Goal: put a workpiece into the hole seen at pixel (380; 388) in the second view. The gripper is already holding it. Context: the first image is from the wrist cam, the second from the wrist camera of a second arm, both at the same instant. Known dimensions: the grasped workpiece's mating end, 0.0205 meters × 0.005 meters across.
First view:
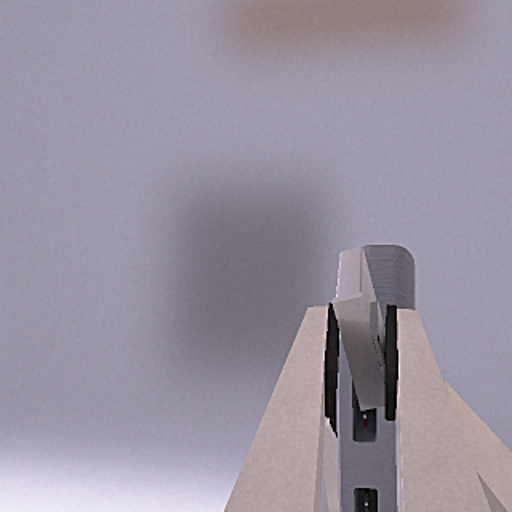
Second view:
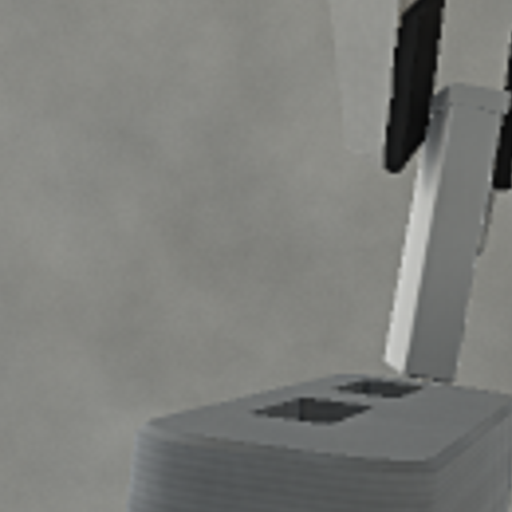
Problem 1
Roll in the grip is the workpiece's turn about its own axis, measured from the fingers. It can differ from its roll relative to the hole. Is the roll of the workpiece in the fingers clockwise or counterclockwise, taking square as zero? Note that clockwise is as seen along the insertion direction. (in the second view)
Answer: counterclockwise

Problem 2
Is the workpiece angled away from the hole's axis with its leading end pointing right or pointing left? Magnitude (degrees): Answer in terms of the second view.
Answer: 3.1° left

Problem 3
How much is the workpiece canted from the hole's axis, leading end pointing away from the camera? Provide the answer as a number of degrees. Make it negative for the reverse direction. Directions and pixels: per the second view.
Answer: -0.4

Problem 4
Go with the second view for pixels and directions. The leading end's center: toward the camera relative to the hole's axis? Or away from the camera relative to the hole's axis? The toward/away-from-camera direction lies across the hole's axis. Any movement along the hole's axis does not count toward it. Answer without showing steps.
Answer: away

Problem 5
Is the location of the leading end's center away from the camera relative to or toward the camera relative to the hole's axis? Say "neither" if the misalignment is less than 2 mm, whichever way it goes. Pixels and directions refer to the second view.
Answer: away

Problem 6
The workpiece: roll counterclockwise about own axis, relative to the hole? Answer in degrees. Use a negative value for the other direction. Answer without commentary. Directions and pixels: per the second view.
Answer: +12.8

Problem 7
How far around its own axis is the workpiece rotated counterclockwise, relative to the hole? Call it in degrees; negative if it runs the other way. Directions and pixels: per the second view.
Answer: +12.8
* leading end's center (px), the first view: (362, 292)
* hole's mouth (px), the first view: (364, 400)
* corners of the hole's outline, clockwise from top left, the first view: (351, 357), (376, 358), (377, 442), (353, 441)
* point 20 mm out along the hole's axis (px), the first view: (358, 456)
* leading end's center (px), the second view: (417, 373)
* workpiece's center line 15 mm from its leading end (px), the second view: (444, 222)
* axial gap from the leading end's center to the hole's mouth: 0 mm
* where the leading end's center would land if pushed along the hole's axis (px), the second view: (416, 376)
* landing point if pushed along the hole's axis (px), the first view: (362, 291)

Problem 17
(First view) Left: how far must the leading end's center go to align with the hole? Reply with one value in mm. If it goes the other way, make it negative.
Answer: -3

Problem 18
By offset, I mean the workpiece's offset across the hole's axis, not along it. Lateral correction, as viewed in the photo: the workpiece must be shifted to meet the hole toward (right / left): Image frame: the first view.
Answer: Right

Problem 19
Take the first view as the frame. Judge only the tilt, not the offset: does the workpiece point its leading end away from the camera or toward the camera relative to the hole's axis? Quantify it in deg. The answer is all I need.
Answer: 1.1° away

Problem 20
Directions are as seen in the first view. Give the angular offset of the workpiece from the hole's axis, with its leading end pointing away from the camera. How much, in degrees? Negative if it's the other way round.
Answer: +1.1
